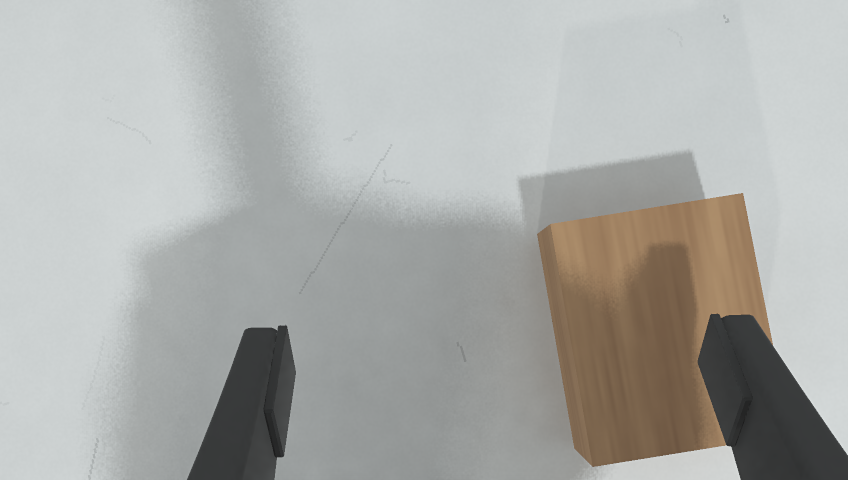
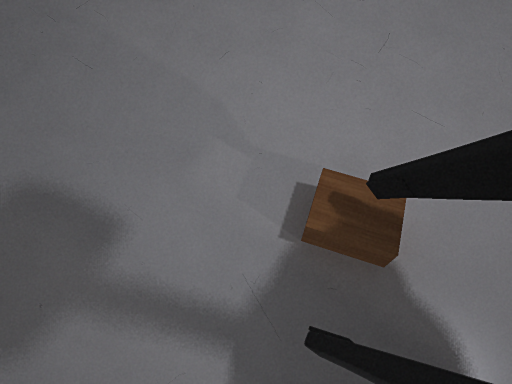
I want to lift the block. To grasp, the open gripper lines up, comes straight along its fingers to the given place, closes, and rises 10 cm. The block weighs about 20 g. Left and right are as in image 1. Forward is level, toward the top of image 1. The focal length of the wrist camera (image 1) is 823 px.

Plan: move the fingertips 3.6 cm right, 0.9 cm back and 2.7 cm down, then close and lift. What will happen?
It's held firmly, and lifts cleanly.

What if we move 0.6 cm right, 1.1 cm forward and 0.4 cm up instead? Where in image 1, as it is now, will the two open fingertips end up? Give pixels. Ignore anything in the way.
[324, 282] and [745, 271]

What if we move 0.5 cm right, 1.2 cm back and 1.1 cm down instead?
[331, 416] and [716, 406]

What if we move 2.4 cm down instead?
[313, 342] and [662, 333]

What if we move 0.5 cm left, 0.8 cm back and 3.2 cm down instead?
[291, 383] and [625, 375]

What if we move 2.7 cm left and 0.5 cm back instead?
[126, 378] and [536, 367]

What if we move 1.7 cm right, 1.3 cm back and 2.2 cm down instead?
[401, 414] and [758, 405]
